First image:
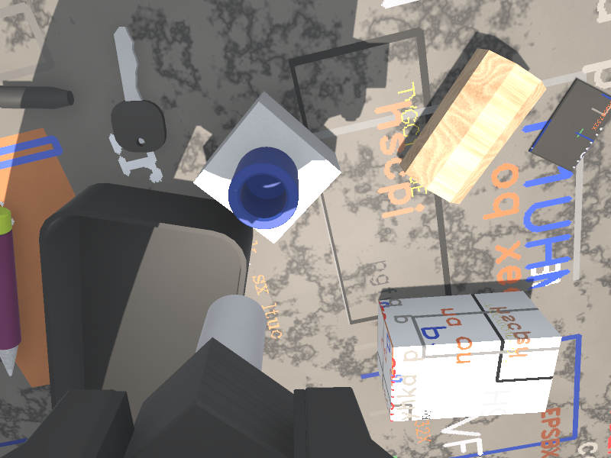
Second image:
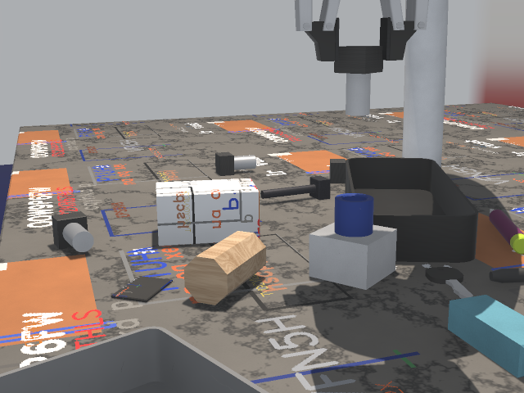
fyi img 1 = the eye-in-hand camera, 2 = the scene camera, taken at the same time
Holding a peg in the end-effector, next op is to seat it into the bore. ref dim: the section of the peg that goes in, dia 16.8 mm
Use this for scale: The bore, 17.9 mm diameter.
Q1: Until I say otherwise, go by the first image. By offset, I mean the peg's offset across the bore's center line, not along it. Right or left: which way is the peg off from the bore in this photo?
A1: It's off to the left.
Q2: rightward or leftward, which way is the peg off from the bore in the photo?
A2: leftward
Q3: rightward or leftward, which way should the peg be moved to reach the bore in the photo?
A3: rightward
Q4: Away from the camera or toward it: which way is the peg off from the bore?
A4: away
